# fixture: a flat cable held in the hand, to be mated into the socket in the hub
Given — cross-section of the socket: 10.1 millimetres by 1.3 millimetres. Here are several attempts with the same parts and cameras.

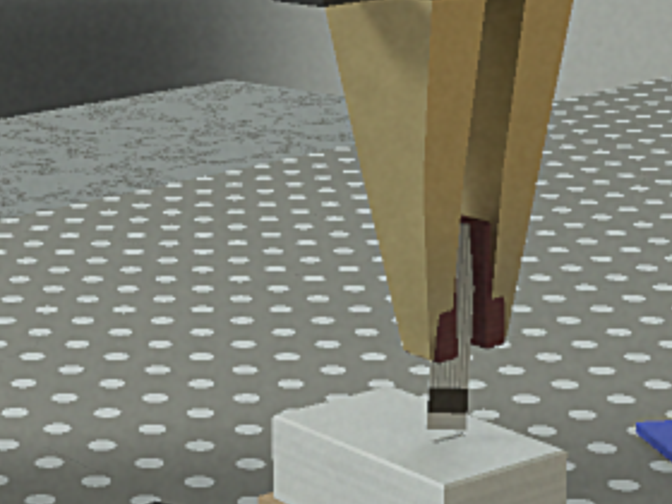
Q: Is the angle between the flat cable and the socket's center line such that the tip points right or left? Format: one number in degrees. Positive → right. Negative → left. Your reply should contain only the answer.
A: -3
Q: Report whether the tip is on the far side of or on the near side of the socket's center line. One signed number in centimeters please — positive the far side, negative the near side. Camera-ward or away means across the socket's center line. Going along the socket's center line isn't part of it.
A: -0.15
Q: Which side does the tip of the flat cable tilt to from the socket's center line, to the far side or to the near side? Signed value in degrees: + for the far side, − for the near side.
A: -4
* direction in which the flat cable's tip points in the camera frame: [-0.03, 1.00, 0.07]

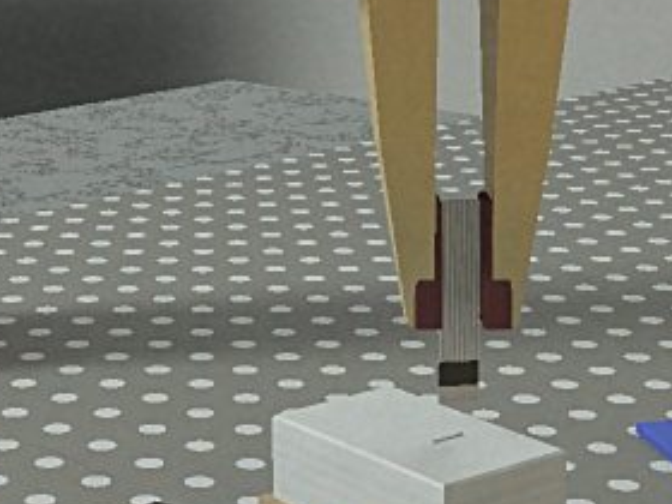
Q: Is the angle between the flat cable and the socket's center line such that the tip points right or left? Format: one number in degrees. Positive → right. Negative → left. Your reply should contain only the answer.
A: -1
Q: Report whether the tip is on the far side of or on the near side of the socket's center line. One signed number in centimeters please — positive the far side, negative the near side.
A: 0.20
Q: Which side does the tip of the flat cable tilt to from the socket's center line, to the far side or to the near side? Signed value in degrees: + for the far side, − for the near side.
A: 1
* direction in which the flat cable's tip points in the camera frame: [0.02, 0.99, 0.15]

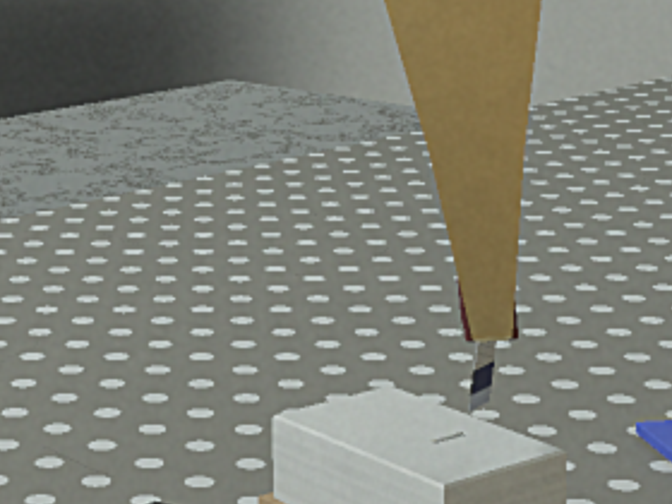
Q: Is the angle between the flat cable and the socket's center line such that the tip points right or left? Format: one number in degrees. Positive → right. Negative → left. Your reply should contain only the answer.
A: -7
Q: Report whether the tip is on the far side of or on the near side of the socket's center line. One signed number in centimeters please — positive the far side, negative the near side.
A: -0.63
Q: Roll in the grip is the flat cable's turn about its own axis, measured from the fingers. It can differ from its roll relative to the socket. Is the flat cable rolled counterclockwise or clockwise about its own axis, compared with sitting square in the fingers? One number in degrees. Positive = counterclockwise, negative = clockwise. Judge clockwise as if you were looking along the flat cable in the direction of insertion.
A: -30
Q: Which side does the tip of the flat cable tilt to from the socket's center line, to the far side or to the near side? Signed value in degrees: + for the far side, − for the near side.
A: 3
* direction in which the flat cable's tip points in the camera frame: [-0.07, 0.98, 0.20]

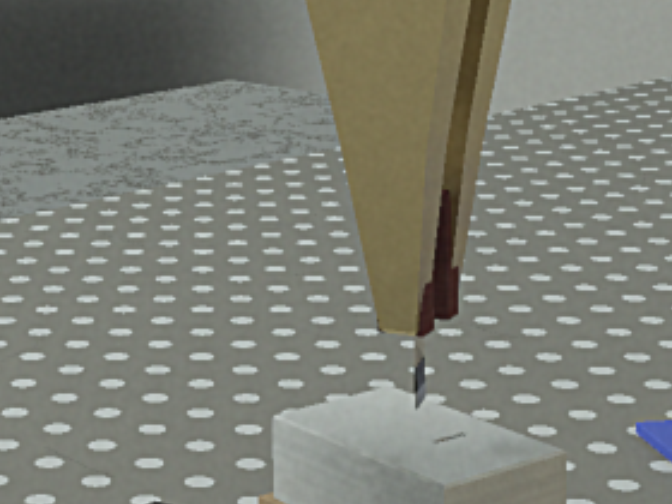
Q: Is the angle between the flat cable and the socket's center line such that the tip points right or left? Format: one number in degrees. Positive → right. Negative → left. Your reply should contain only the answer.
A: 1
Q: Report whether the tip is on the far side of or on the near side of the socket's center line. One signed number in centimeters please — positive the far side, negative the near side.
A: -0.69
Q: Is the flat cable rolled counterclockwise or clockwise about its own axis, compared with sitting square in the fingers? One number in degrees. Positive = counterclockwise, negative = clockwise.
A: 10
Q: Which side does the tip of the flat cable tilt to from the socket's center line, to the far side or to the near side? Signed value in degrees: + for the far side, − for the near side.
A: -1
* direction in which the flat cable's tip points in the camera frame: [0.04, 0.99, 0.11]

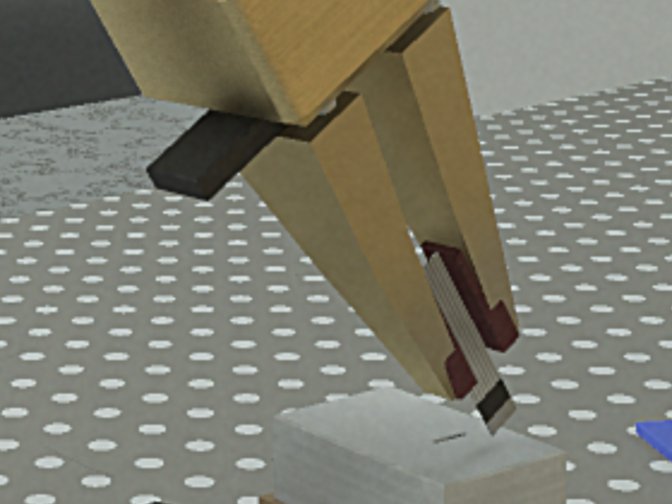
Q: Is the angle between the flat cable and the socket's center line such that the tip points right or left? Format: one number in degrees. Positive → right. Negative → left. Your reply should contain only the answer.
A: 21
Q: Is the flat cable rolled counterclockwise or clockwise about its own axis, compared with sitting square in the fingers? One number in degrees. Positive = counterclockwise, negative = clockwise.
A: 0
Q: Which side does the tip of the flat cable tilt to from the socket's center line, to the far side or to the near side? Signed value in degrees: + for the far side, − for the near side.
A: 23
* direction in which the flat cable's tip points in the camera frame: [0.46, 0.80, 0.39]

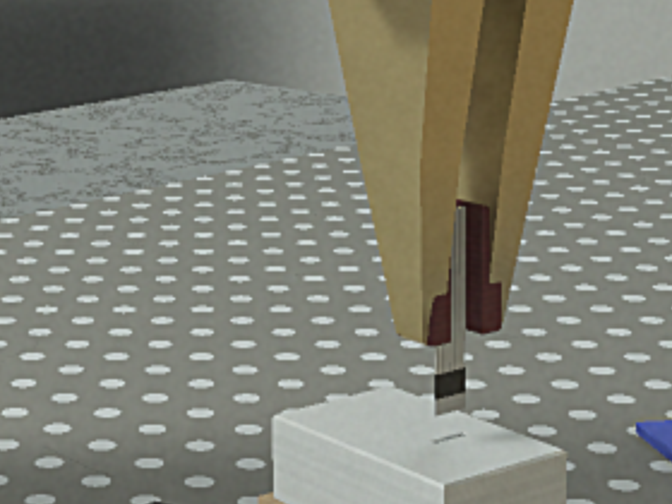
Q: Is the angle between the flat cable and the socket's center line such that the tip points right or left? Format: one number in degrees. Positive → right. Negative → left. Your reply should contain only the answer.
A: 0
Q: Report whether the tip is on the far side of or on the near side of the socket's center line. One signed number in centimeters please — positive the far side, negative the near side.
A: 0.00
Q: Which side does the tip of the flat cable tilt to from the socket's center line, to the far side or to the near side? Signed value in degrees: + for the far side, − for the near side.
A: 0
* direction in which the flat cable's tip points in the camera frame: [0.03, 0.99, 0.13]

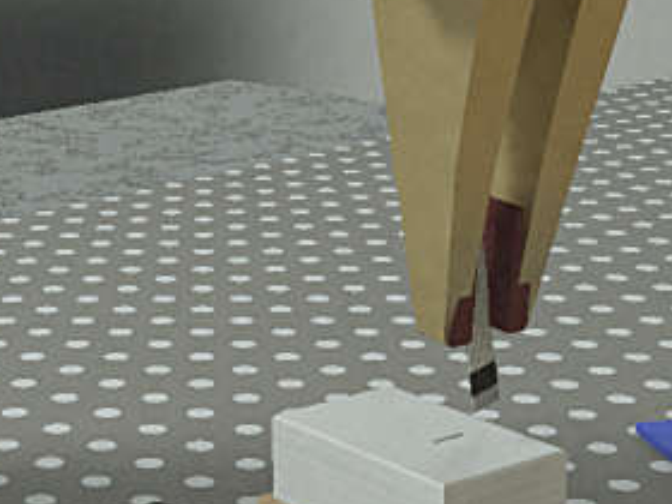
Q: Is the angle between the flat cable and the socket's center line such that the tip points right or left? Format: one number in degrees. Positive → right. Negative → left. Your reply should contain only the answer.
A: 6
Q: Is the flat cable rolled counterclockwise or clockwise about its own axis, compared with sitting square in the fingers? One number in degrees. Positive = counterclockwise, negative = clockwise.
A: 8
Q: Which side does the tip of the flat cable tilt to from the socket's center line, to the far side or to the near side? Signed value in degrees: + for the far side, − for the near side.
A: 6
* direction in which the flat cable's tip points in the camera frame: [0.15, 0.97, 0.21]

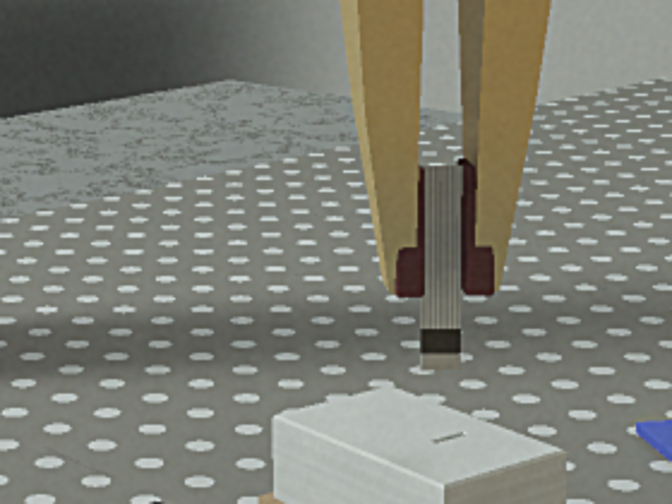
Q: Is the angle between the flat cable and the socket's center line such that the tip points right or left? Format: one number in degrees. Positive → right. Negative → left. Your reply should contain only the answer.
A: 0
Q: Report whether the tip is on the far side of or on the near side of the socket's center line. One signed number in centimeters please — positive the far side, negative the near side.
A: 0.07
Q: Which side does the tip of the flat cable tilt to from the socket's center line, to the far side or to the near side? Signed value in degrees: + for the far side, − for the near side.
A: 0
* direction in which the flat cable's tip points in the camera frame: [0.03, 0.99, 0.13]
